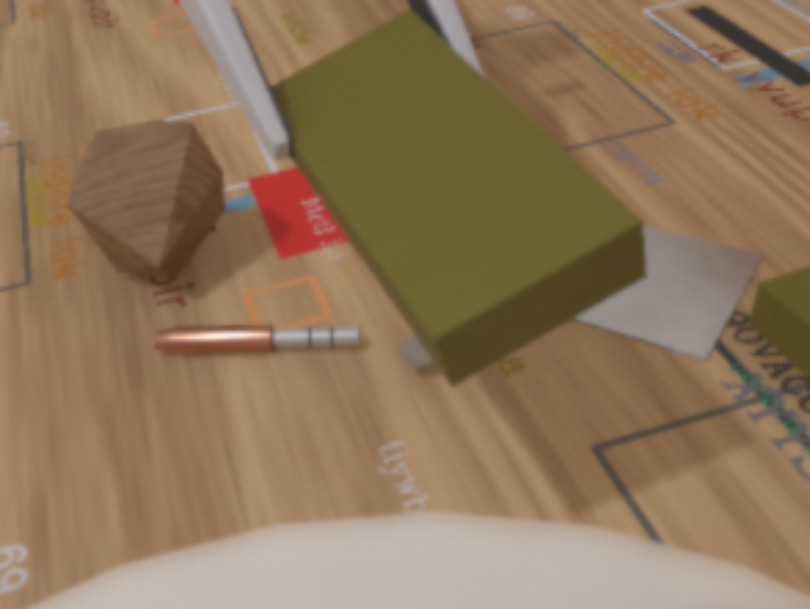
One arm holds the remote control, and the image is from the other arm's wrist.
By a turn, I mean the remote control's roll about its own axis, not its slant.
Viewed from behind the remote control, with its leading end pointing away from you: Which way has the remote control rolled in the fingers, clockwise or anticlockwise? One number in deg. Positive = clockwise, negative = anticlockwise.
16

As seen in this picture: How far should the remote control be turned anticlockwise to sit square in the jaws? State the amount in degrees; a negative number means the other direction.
-16
